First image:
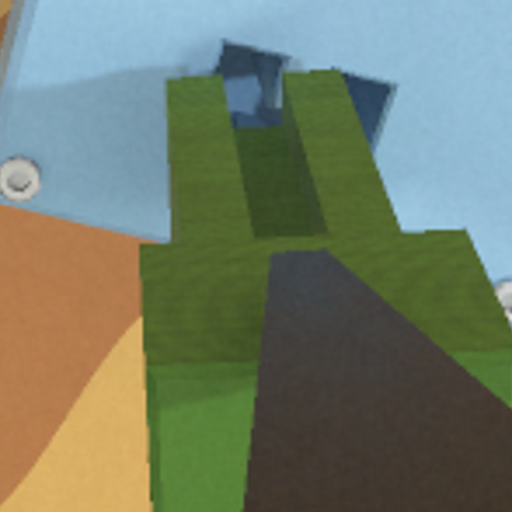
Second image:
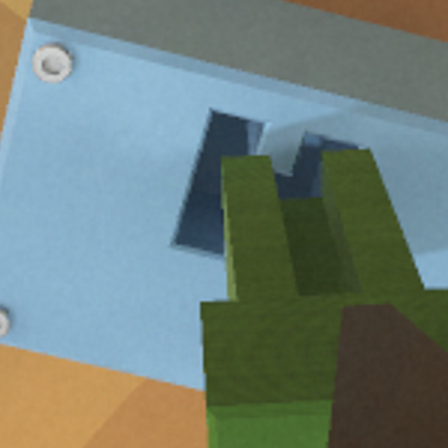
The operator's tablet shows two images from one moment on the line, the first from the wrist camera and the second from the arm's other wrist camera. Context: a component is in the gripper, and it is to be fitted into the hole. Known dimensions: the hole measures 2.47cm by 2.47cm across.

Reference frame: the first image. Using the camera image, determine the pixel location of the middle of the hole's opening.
(282, 145)
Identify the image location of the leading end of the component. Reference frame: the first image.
(253, 154)
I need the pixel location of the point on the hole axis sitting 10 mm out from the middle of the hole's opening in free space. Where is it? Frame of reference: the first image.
(290, 170)
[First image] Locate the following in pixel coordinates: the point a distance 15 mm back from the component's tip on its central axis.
(262, 197)
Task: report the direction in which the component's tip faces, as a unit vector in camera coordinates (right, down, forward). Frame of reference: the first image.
[0.04, -0.42, 0.91]
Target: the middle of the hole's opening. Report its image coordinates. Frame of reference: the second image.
(264, 197)
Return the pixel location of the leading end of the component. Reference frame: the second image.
(297, 221)
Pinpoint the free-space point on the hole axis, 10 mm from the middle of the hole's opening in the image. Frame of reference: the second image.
(268, 222)
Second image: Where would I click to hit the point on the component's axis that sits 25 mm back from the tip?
(311, 286)
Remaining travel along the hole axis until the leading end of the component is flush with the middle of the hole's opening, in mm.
7.1 mm
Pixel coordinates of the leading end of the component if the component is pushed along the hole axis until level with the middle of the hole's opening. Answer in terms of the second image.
(294, 204)
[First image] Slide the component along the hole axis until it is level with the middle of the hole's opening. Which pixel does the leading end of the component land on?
(248, 137)
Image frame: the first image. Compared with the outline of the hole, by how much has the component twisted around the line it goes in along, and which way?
Anticlockwise, 18°.
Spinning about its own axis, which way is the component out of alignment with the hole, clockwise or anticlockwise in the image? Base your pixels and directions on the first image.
It's out anticlockwise.
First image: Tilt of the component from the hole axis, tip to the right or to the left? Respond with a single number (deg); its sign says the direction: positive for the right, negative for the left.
+1
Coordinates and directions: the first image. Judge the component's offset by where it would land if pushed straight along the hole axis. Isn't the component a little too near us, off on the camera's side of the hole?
Yes
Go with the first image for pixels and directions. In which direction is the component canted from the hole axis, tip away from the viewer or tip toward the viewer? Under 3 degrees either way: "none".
none
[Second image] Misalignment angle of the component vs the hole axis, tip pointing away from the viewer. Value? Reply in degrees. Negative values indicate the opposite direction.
+2
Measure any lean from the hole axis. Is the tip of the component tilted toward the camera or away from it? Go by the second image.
away
